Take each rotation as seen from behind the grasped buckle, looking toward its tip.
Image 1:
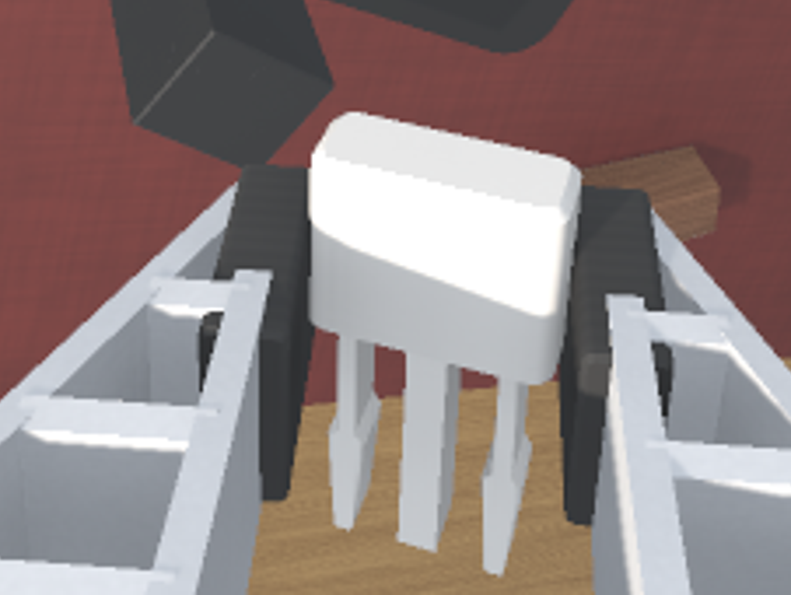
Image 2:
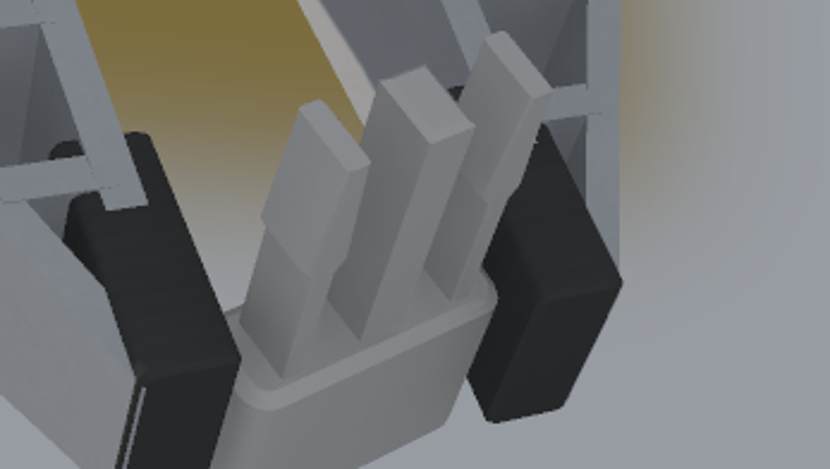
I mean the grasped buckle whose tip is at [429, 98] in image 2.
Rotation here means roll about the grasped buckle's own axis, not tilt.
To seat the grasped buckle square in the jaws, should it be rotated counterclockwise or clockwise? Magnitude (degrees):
Counterclockwise, 13.9°

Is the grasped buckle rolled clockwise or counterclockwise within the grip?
Clockwise
